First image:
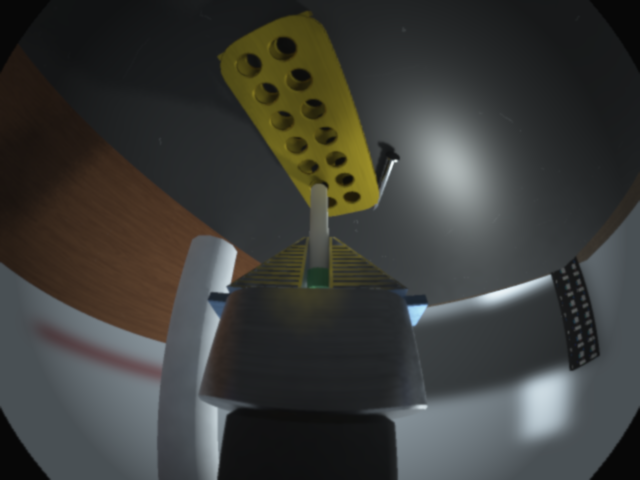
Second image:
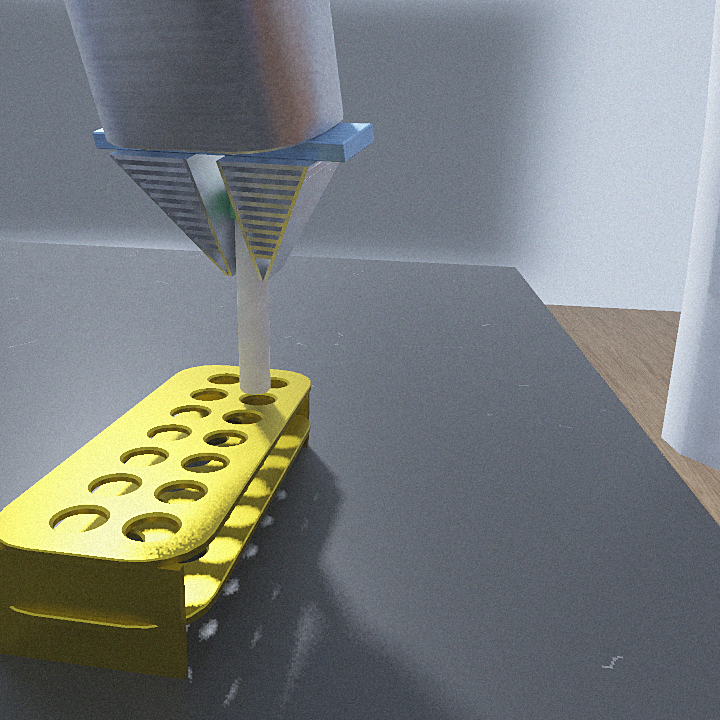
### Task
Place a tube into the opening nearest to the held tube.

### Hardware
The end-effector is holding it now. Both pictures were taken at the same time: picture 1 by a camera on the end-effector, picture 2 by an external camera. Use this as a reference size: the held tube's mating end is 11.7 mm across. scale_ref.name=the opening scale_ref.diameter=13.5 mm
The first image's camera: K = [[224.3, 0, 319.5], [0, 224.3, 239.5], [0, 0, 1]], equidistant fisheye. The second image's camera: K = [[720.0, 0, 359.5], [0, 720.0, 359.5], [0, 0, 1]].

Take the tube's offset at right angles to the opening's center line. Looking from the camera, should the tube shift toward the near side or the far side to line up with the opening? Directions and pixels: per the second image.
Far side
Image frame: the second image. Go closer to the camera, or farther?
Farther.
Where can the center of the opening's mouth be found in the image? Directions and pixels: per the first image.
[319, 186]
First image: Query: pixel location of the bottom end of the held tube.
[318, 189]
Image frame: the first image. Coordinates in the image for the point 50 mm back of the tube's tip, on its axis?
[319, 248]
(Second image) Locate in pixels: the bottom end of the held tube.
[255, 389]
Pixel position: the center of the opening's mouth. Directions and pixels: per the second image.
[258, 398]
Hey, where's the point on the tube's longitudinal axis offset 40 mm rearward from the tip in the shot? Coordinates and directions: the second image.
[252, 287]
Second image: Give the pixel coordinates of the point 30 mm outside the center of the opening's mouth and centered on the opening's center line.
[258, 323]
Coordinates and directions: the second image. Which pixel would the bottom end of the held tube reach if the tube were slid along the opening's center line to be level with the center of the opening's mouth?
[255, 400]
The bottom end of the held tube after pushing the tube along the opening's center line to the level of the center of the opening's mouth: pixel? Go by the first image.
[319, 185]
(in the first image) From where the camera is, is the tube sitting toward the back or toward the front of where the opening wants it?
front
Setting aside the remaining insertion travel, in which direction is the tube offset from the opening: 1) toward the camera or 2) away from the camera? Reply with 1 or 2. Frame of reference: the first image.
1
